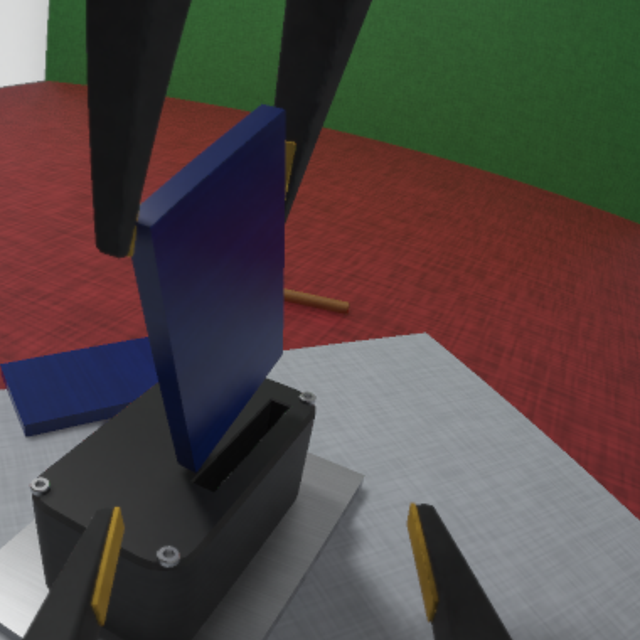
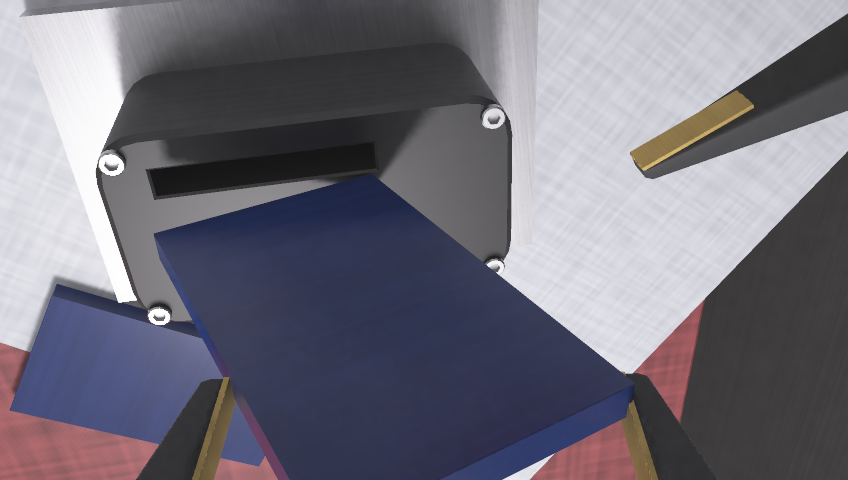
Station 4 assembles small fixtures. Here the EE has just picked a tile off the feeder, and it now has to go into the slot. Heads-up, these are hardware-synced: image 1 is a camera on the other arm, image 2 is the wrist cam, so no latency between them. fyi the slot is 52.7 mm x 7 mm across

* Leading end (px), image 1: (233, 406)
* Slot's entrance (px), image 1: (245, 440)
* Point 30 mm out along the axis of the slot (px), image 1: (257, 360)
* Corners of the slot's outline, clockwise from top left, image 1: (272, 398), (290, 405), (213, 490), (192, 481)
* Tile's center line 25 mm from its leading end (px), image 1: (228, 354)
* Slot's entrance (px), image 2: (265, 170)
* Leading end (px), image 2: (271, 213)
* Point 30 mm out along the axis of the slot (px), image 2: (264, 236)
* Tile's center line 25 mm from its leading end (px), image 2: (313, 262)
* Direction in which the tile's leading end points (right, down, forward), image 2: [-0.50, -0.42, 0.75]
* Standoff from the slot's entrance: 11.1 mm
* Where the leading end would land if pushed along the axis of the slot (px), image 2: (271, 190)
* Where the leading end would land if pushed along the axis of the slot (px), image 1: (229, 434)
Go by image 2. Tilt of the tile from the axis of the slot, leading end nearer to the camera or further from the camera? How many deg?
5.6 degrees further
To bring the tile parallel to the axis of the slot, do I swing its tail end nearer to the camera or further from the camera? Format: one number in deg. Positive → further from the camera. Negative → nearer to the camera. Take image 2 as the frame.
+5.6
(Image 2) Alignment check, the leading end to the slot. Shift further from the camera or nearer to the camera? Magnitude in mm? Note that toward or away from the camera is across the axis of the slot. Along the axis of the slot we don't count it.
5.5 mm nearer
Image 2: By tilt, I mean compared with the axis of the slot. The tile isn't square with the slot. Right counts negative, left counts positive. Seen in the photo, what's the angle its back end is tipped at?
-20.1°
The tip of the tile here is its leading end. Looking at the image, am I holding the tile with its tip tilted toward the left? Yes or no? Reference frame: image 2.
Yes
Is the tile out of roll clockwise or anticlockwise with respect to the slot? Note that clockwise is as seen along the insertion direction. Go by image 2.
Clockwise
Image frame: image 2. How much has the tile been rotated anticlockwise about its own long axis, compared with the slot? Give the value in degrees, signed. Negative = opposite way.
-2.0
